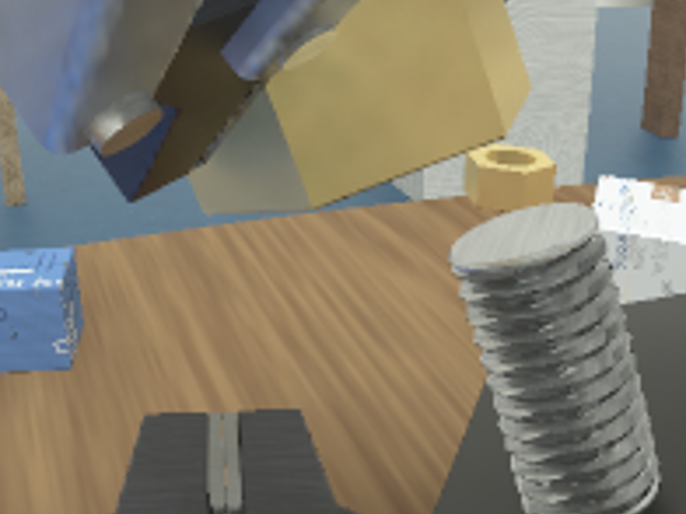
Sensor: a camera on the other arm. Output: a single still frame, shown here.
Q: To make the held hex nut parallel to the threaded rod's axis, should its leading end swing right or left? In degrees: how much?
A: 0°
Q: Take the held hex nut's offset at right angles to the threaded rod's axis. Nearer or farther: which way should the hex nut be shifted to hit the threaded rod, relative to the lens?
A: Farther
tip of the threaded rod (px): [521, 231]
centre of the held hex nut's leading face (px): [372, 149]
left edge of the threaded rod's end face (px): [451, 253]
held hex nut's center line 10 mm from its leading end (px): [338, 58]
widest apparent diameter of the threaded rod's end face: 146 px
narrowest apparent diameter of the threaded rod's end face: 45 px
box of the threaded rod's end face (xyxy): [451, 203, 592, 262]
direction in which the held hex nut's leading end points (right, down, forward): [0.36, 0.85, 0.38]
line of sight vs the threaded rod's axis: 72°
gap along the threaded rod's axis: 18.3 mm
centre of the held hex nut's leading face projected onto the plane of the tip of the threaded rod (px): [428, 307]
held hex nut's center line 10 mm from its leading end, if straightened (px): [338, 58]
